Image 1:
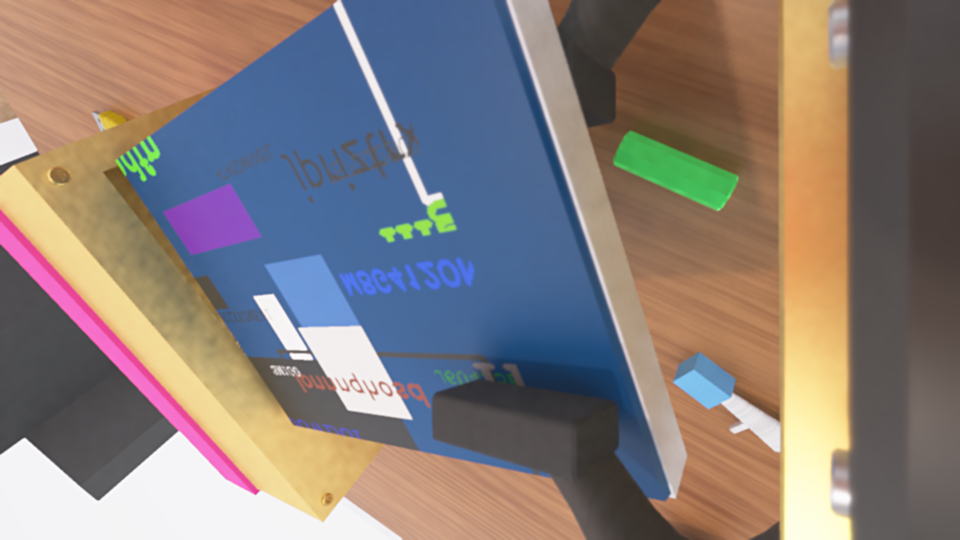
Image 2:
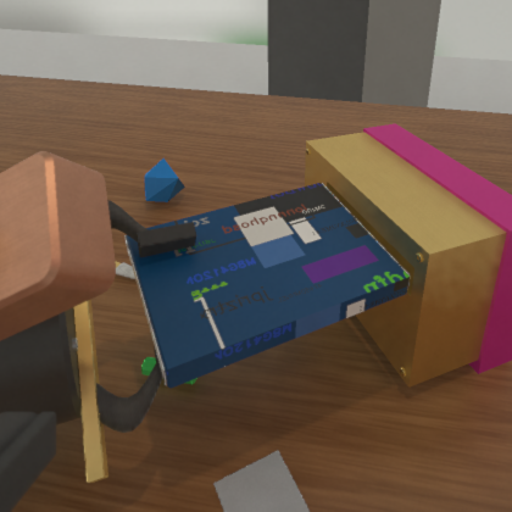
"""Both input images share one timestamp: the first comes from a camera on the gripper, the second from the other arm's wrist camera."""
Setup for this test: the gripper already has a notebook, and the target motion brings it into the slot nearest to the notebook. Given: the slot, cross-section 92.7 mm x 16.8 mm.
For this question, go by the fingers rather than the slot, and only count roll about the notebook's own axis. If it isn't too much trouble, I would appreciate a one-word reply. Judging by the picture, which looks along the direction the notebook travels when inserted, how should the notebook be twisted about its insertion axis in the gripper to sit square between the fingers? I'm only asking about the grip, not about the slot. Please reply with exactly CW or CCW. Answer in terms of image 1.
CW

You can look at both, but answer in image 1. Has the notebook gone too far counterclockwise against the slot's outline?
No

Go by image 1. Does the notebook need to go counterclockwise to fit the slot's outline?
Yes

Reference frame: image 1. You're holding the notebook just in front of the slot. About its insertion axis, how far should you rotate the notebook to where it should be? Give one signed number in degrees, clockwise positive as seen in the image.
-5°

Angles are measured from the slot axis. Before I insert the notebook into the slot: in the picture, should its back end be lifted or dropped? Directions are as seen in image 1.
Dropped

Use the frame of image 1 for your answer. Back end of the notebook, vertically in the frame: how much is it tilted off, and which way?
4°, up

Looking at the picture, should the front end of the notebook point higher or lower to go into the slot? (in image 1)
higher

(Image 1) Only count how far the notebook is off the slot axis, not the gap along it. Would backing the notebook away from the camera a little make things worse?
No

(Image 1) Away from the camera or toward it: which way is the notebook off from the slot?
toward
